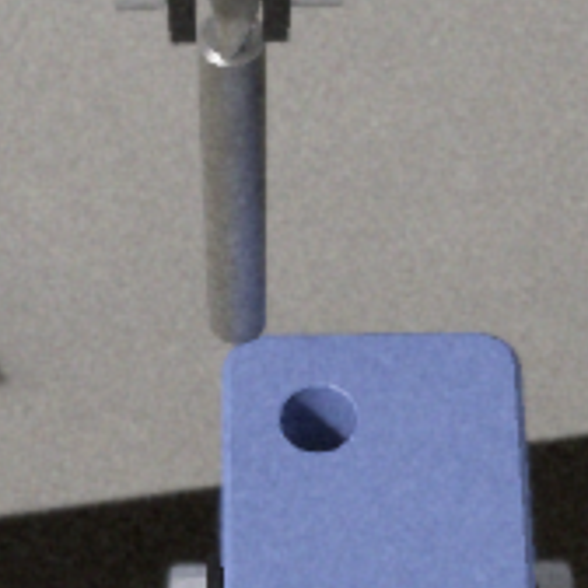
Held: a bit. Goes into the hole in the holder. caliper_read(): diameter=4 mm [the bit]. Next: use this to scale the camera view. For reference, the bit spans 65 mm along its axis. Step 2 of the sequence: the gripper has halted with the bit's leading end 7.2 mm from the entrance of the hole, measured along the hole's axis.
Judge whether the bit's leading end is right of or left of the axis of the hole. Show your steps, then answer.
Leading end at [237, 322], hole at [318, 417]
Gap along the axis ≈ 7.2 mm
Pushed straight in, it lands at [238, 379]
Its miss has a component of 80.1 px left
Scale that way ≈ 14.29 px/mm
Offset = 80.1 / 14.29 = 5.6 mm
Answer: Left

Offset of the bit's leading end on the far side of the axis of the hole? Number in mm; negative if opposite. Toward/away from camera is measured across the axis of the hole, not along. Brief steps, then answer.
Leading end at [237, 322], hole at [318, 417]
Gap along the axis ≈ 7.2 mm
Pushed straight in, it lands at [238, 379]
Its miss has a component of 38.1 px away from the camera
Scale that way ≈ 12.4 px/mm
Offset = 38.1 / 12.4 = 3.1 mm
Answer: 3.1

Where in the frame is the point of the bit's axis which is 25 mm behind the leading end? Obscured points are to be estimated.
[231, 83]

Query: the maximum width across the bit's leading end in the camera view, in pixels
58 px

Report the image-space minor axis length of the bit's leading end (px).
50 px

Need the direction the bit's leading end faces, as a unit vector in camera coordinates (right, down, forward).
[0.01, 0.38, 0.93]

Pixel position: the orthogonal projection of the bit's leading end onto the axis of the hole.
[320, 362]

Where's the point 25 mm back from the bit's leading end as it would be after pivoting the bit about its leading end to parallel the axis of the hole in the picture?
[231, 83]
